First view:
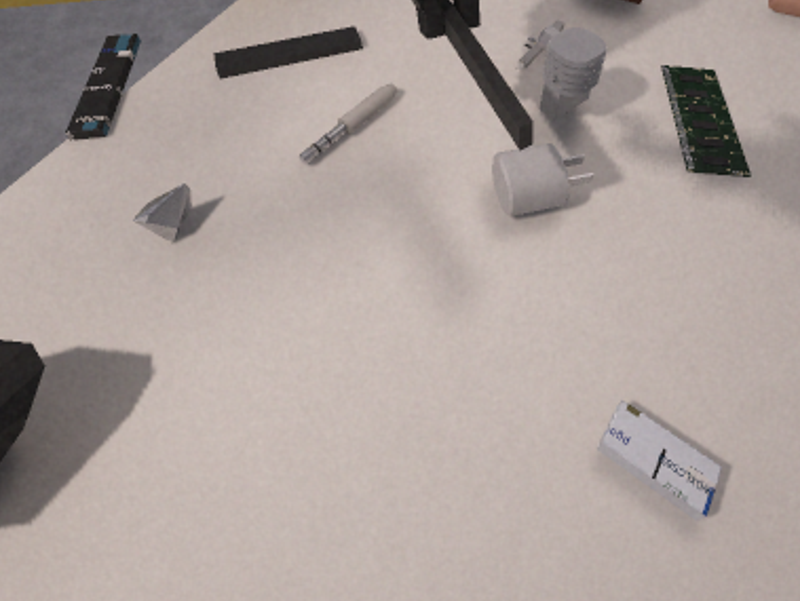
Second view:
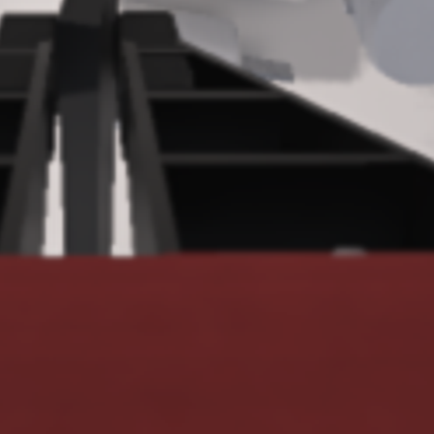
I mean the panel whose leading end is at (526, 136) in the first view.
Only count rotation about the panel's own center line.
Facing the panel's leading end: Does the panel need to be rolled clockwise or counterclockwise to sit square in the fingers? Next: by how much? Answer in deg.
11 degrees clockwise
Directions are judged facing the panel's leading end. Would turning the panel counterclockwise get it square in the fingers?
no
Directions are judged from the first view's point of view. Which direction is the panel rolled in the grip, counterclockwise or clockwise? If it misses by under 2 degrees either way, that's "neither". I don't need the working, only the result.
counterclockwise
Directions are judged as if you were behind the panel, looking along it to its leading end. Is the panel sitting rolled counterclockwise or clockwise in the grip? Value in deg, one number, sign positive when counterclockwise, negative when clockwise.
-11
